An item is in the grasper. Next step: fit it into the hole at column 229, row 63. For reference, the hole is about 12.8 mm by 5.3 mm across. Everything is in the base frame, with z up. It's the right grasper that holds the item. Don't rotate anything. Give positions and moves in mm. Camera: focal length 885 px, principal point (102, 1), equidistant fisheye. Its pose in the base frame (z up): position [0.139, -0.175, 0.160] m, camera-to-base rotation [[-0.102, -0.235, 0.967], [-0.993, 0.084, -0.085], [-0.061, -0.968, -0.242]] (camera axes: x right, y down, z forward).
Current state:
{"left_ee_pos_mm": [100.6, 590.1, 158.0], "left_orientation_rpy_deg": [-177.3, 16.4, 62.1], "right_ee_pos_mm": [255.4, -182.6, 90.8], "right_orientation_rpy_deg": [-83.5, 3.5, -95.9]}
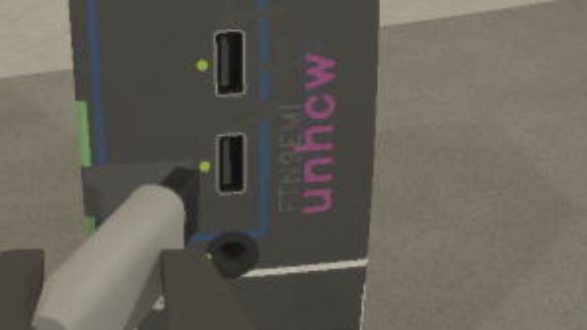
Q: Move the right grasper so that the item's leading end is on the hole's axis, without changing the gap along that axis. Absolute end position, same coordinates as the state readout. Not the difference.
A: [254.2, -193.4, 106.8]
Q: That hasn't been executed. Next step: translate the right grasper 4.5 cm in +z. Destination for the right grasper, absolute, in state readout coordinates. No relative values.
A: [255.4, -182.6, 135.8]
